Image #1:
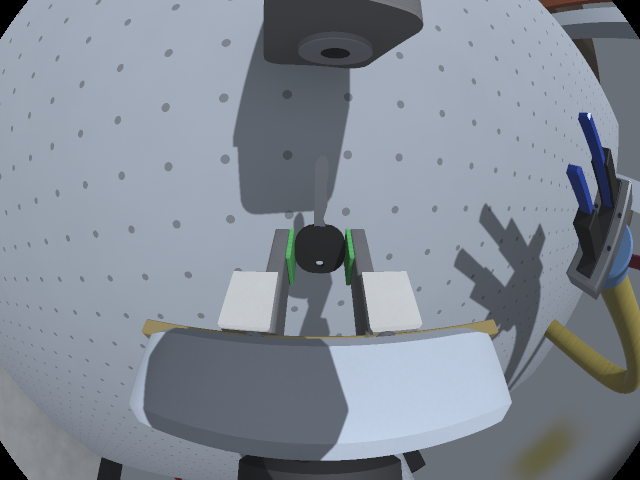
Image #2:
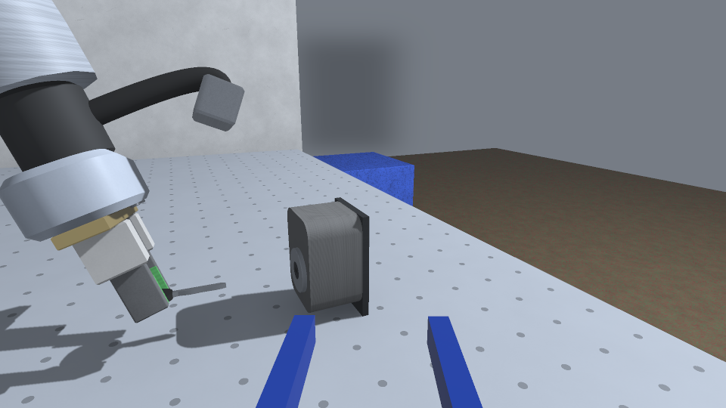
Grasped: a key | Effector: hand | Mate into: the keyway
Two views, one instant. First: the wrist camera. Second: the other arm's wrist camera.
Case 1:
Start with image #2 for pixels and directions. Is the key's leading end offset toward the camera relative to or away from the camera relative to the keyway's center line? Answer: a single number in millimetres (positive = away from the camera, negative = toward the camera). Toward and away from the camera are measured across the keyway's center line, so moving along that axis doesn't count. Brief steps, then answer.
Image #2: leading end at (226, 285), keyway at (296, 270)
Image #1: leading end at (322, 155), keyway at (335, 53)
Let g be the gap along the axis, d the offset away from image #2's camera, and s the offset downward in image #2
s ≈ 0.6 mm
In image #2 it looks 44.6 mm out along the axis: 0.98 g + 0.22 d = 44.6
In image #1 it looks -4.7 mm across the axis (right is positive): -0.98 d + 0.19 s = -4.7
Solving: g = 44.4 mm, d = 4.9 mm
Answer: +4.9
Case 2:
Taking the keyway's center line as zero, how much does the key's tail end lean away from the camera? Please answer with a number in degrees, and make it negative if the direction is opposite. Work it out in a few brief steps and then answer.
If it were straight, the key would be seen about 87° from end-on
It's seen about 88° from end-on
Its tail end leans 88 - 87 = 1° away from the camera, so its leading end points toward the camera
Answer: +1
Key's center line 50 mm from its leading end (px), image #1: (319, 264)
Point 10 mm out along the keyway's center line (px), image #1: (335, 74)
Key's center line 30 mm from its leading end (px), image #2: (173, 294)
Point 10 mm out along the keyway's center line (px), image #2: (281, 273)
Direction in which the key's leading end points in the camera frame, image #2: [0.91, -0.11, 0.39]
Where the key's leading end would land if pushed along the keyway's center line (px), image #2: (294, 271)
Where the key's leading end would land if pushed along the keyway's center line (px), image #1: (323, 54)
